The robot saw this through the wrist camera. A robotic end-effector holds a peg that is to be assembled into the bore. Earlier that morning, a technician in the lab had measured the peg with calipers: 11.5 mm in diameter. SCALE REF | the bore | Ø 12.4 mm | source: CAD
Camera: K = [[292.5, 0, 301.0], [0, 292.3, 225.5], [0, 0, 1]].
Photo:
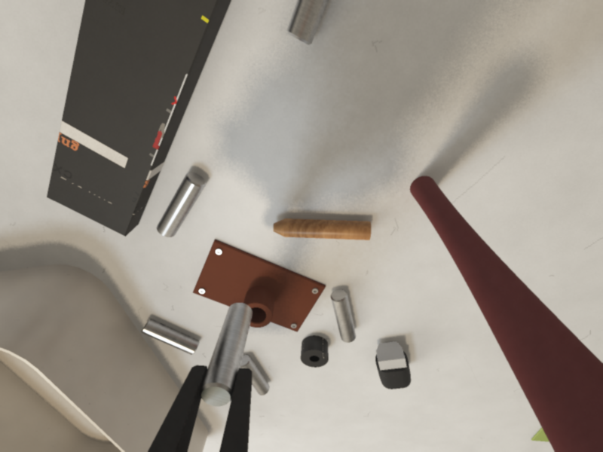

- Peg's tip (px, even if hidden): (240, 311)
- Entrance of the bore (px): (256, 315)
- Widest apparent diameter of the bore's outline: 20 px
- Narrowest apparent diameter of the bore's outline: 15 px
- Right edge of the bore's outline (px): (266, 317)
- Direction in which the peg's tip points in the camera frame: [0.00, -0.40, 0.92]

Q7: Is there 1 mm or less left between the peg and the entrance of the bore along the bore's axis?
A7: No
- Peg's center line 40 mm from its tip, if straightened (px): (218, 388)
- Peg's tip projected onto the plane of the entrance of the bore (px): (252, 269)

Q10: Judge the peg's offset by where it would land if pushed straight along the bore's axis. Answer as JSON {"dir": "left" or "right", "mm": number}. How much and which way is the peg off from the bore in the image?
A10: {"dir": "left", "mm": 9}

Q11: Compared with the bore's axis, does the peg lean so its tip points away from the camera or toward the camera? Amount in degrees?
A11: 0°

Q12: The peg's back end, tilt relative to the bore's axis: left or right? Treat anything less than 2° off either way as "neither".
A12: neither

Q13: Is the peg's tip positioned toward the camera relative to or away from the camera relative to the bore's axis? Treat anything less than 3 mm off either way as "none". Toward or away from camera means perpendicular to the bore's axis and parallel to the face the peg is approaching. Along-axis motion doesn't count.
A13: Toward

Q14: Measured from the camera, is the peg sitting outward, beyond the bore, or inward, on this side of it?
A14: Inward
